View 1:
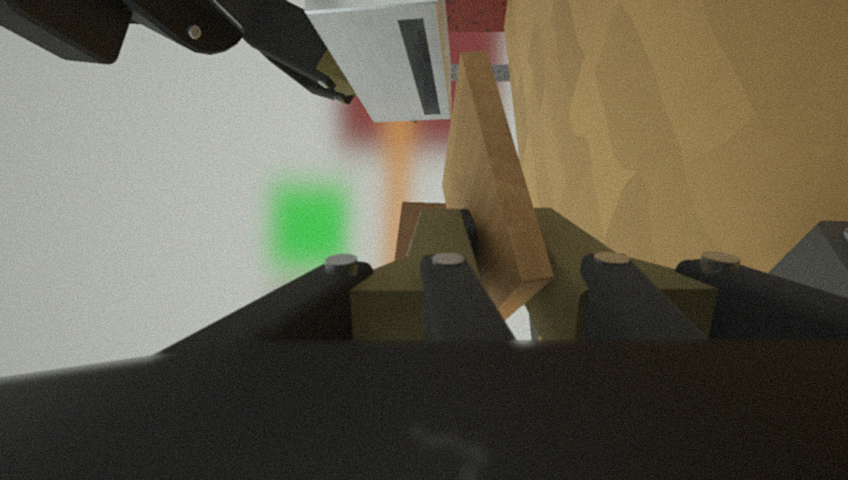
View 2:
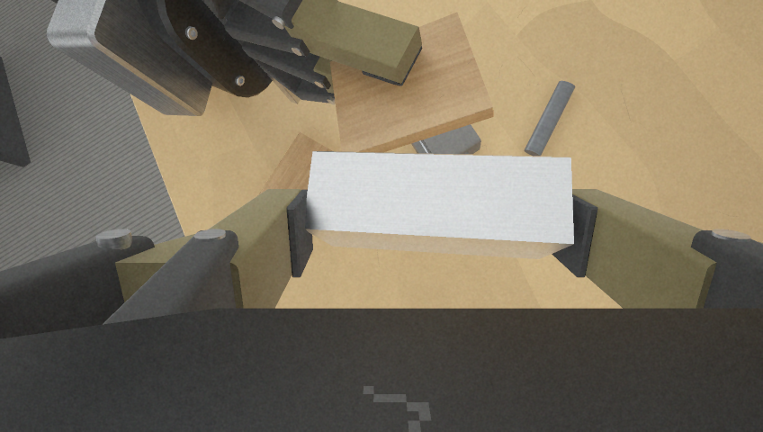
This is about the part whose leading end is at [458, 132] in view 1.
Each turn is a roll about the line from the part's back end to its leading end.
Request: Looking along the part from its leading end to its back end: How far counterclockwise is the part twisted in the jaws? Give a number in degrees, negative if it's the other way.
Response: 3
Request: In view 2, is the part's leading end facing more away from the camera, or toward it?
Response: Toward
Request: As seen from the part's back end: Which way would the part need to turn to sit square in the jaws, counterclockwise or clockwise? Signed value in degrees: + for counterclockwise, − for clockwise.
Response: 3
